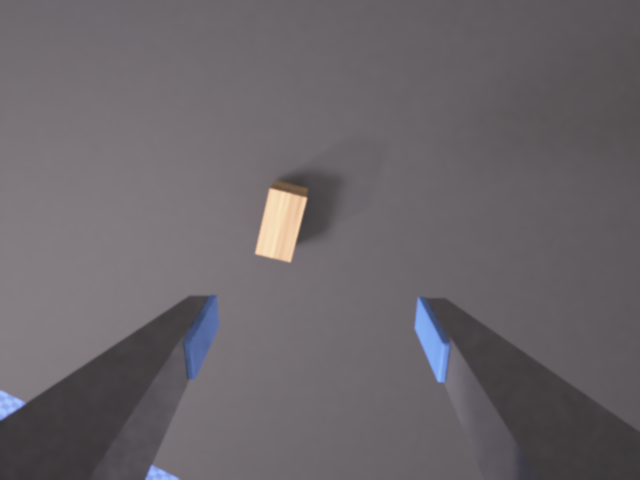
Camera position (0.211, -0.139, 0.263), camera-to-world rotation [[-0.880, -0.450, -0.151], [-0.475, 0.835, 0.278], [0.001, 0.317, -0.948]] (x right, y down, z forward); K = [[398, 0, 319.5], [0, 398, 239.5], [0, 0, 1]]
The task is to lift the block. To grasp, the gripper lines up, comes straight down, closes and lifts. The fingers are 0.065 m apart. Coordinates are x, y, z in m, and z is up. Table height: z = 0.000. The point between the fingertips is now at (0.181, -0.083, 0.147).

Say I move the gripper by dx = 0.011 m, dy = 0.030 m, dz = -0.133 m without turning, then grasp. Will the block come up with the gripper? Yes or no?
Yes

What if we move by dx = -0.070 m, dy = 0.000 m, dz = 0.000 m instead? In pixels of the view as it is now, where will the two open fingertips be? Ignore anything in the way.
(399, 393) and (581, 395)

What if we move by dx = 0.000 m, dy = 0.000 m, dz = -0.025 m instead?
(233, 279) and (401, 281)

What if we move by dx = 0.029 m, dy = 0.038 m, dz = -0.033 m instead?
(137, 314) and (291, 315)

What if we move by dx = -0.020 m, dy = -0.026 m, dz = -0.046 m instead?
(311, 231) and (463, 232)

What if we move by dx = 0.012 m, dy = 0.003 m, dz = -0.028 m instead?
(203, 268) and (368, 270)

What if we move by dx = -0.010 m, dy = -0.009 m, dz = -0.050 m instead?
(275, 249) and (421, 251)

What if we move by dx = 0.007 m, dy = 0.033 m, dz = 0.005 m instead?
(155, 385) and (348, 386)

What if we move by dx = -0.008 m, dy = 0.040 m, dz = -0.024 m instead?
(211, 367) and (367, 368)
